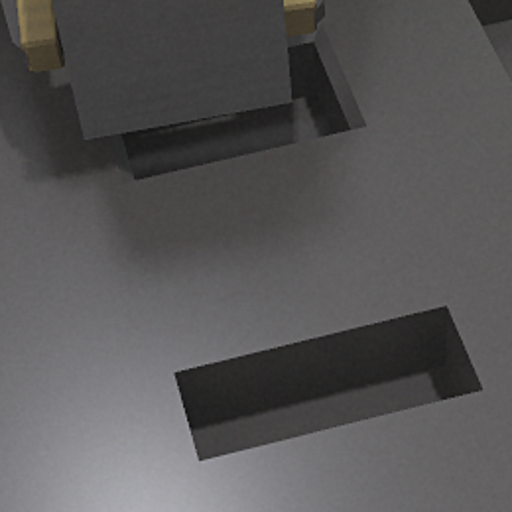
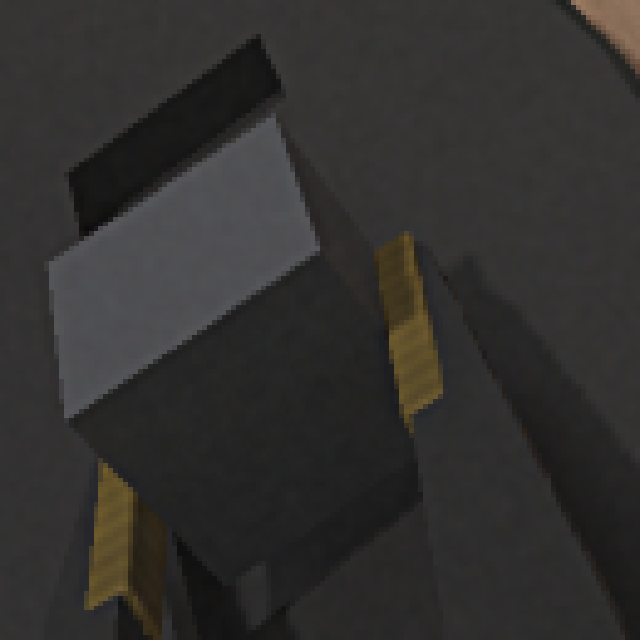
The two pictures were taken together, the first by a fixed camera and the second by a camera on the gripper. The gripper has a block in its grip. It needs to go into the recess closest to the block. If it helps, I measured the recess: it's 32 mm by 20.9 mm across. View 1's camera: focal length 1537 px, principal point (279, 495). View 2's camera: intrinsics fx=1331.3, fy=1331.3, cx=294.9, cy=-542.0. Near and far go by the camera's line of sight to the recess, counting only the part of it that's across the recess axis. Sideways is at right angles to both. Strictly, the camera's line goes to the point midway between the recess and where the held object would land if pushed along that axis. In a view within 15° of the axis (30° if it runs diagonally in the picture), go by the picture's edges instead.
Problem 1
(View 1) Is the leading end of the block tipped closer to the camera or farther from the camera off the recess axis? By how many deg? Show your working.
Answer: Leading end at (179, 78)
10 mm back along its center line: (170, 21)
If it were straight, that would be at (170, 21)
The difference has a component of 0.0 px closer to the camera
At about 4.61 px/mm, that's 0.0 / 4.61 = 0.0 mm
Its back end leans asin(0.0 / 10) = 0° that way
Final answer: 0 deg

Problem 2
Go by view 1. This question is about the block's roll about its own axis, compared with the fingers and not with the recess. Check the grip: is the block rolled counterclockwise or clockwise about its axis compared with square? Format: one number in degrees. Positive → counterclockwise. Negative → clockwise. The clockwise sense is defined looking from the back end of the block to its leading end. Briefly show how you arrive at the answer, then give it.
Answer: Across its leading end, its midline runs from (77, 96) to (280, 60)
Square in the fingers, that would run from (76, 93) to (281, 64)
So it's rolled about 3° counterclockwise
Final answer: 3

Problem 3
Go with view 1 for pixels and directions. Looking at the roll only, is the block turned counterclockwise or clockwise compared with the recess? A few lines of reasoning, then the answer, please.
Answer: Across its leading end, its midline runs from (77, 96) to (280, 60)
Matched to the recess, that would run from (78, 101) to (278, 55)
So it's rolled about 4° clockwise
Final answer: Clockwise

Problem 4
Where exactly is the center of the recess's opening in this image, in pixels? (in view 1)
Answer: (225, 99)

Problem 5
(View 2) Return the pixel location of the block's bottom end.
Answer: (318, 425)

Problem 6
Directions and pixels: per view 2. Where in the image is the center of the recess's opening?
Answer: (289, 472)

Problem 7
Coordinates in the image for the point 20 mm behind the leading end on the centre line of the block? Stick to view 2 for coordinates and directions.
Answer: (237, 328)

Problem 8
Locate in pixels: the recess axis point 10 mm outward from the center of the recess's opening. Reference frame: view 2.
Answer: (249, 426)

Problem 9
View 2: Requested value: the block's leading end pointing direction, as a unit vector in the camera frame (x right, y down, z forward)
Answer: [0.45, 0.81, 0.38]

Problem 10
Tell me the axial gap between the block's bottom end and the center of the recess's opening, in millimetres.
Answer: 4.7

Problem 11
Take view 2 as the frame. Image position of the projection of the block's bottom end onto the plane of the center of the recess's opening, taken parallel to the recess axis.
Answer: (336, 446)

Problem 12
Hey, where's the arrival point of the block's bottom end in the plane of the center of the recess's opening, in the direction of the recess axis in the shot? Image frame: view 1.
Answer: (183, 103)
